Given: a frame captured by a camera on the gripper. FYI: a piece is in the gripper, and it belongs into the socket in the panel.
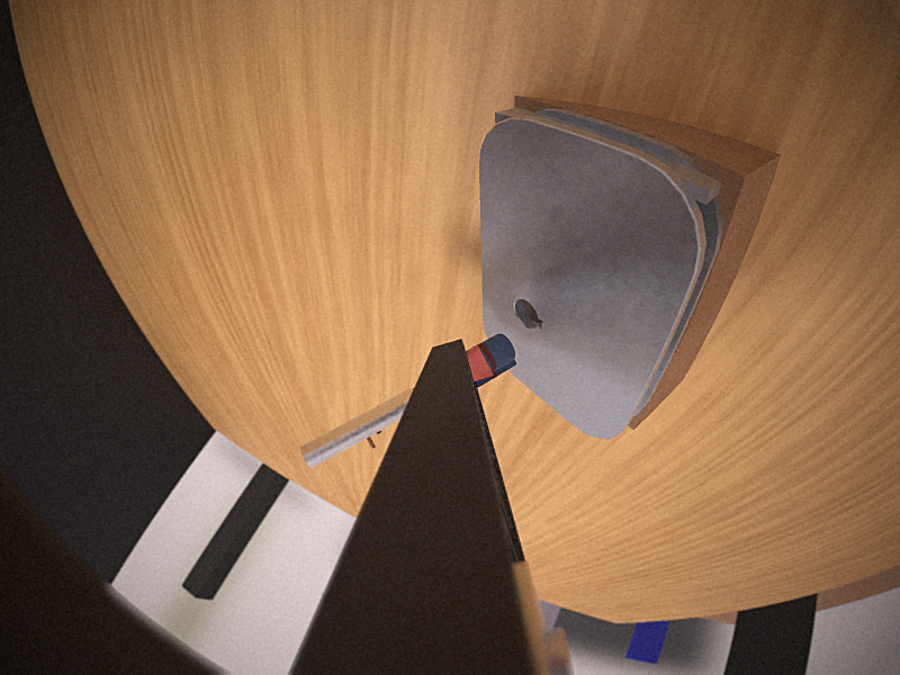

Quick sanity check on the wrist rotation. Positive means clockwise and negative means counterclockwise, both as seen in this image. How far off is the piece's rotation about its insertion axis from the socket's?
37.4°
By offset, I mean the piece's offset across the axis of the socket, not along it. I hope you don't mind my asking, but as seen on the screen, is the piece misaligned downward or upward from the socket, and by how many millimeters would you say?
Downward, 4.9 mm
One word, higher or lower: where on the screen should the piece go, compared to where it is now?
higher
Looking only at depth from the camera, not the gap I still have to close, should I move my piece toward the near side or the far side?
Toward the near side.
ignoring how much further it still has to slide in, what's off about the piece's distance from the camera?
it's too far
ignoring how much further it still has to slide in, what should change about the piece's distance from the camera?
make it closer
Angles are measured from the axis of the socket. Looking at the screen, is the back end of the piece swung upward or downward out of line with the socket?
upward
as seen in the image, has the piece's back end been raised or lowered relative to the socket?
it's been raised.
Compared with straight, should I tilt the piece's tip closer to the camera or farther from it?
Farther from the camera.
